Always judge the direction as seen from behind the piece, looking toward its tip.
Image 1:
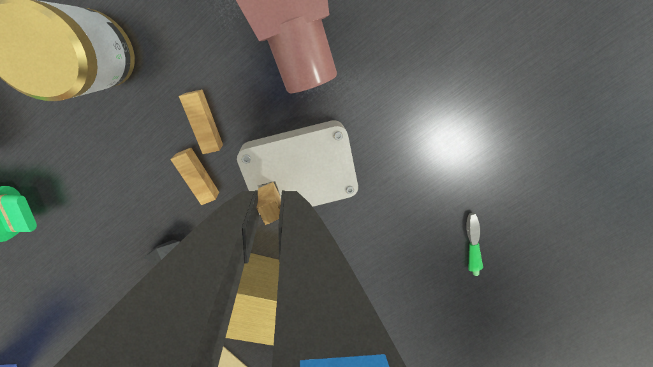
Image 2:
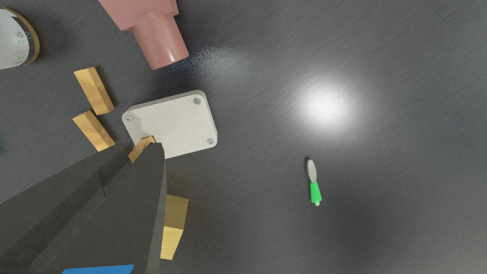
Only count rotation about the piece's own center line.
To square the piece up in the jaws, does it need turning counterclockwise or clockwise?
Clockwise
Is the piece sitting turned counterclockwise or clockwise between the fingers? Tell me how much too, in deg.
Counterclockwise, 23 deg
